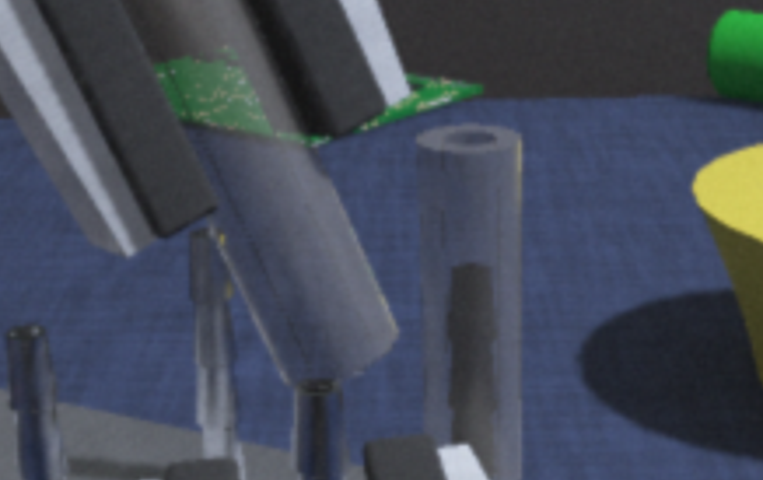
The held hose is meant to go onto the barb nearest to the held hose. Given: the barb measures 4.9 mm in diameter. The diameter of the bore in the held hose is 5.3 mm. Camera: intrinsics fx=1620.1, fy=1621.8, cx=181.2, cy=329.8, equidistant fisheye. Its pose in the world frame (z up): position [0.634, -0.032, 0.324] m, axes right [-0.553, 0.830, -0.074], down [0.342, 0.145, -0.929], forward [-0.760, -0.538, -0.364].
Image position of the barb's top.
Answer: [318, 386]
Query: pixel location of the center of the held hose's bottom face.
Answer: [341, 356]
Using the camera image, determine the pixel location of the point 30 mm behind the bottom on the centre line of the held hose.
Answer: [181, 17]
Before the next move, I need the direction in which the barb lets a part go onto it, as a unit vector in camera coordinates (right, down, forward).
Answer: [0.07, 0.93, 0.36]
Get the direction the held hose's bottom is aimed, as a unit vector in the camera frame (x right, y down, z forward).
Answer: [0.42, 0.84, 0.33]
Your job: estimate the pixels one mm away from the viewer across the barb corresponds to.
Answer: 4.9
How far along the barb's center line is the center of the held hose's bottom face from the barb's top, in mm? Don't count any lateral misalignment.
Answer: 3.5 mm
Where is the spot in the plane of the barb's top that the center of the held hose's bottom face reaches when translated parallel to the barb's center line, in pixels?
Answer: [343, 396]
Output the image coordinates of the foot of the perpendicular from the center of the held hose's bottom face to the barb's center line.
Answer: [316, 347]
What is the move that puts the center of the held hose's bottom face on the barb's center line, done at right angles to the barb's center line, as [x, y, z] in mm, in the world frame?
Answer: [-0.9, -2.8, 0.0]
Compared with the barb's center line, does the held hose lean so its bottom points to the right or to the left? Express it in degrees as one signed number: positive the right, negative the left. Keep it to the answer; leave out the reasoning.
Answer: 20.9
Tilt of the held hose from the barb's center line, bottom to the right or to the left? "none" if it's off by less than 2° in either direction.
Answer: Right
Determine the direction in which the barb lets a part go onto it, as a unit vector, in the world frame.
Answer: [0.00, 0.00, -1.00]
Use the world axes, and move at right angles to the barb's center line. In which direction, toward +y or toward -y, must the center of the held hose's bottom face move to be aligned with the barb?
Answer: -y
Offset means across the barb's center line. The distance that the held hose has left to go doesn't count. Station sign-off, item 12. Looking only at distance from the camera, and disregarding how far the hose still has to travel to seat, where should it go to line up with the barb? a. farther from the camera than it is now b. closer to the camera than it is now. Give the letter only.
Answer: a
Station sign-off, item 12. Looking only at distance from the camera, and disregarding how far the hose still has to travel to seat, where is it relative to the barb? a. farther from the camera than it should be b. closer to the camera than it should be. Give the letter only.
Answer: b
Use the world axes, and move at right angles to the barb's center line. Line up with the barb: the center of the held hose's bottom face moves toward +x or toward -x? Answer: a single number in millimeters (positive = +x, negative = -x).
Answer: -0.9
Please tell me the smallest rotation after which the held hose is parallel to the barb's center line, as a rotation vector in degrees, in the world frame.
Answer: [-17, -11, 0]
